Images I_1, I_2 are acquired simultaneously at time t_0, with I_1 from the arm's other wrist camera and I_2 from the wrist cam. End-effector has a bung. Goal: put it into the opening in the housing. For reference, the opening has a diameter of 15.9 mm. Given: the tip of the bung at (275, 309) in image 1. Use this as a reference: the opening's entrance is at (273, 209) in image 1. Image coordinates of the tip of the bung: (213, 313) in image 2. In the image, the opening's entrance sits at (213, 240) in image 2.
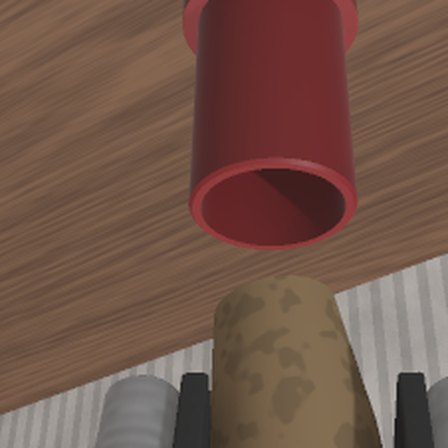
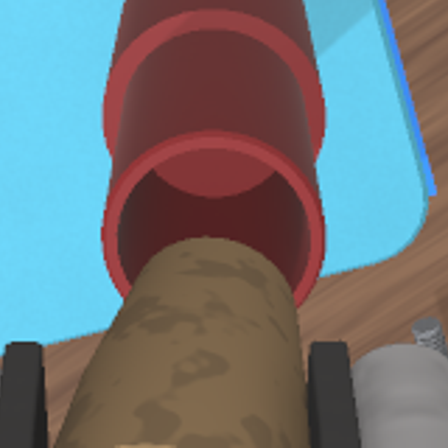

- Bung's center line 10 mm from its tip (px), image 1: (288, 406)
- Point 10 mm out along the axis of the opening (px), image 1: (274, 294)
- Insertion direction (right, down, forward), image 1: [-0.03, -0.71, 0.70]
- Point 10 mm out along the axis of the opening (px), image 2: (213, 302)
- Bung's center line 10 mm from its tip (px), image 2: (196, 399)
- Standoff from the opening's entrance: 11.6 mm
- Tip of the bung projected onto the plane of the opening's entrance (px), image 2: (213, 240)
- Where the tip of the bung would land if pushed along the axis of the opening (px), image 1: (273, 209)
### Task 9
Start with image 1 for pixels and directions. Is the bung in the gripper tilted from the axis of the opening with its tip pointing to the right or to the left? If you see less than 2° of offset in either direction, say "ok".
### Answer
Left
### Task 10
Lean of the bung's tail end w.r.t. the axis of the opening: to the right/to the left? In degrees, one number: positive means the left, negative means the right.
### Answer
-7
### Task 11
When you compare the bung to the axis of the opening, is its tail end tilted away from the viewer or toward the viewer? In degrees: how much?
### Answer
Toward, 4°
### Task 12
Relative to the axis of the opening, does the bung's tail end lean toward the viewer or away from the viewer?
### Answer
Toward
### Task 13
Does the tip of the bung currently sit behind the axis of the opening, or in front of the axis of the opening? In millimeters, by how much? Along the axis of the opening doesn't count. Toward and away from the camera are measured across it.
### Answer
0.0 mm
